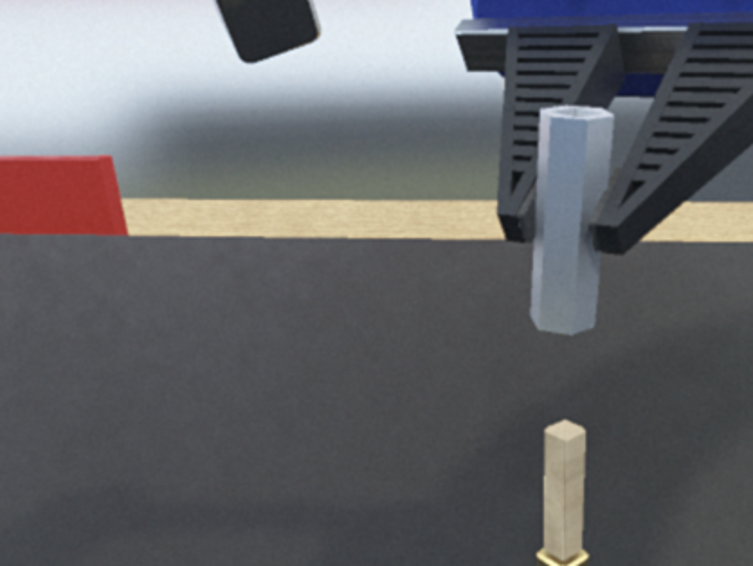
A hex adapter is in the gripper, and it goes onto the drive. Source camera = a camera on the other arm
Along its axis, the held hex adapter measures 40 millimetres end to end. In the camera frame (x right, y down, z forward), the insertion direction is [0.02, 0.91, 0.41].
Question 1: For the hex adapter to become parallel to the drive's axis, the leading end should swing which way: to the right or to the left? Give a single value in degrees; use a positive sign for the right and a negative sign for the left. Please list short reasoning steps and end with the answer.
Leading end at (562, 322)
30 mm back along its center line: (572, 171)
If it were straight, that would be at (565, 168)
The difference has a component of 7.8 px to the right
At about 5.52 px/mm, that's 7.8 / 5.52 = 1.4 mm
Its top leans asin(1.4 / 30) = 3° that way, so its leading end points to the left
Answer: 3

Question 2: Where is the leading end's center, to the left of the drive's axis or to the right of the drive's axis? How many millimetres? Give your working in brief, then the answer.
Leading end at (562, 322), drive at (565, 426)
Gap along the axis ≈ 23.0 mm
Pushed straight on, it lands at (560, 424)
Its miss has a component of 5.2 px to the left
Scale that way ≈ 4.76 px/mm
Offset = 5.2 / 4.76 = 1.1 mm
Answer: 1.1 mm left
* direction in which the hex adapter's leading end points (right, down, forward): [-0.02, 0.88, 0.48]
